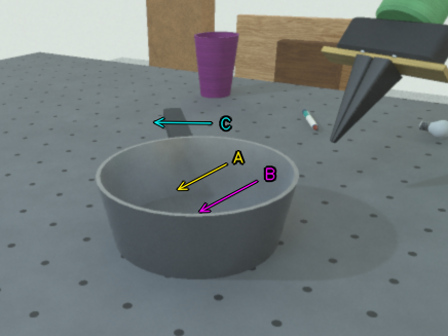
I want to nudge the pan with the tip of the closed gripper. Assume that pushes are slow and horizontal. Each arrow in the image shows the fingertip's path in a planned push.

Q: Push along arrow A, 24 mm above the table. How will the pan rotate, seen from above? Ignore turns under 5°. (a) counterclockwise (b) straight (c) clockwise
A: a
